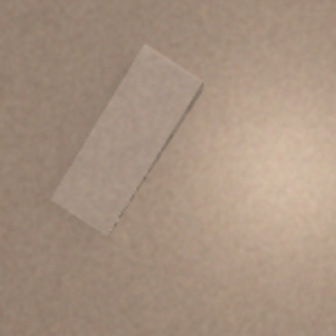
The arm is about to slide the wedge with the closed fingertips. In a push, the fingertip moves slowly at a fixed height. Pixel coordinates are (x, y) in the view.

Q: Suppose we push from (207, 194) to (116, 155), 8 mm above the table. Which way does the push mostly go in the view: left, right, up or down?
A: left

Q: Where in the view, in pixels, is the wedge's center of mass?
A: (139, 122)

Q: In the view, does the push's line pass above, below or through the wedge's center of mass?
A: Below it

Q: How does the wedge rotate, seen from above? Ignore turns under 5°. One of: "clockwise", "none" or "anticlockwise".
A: clockwise
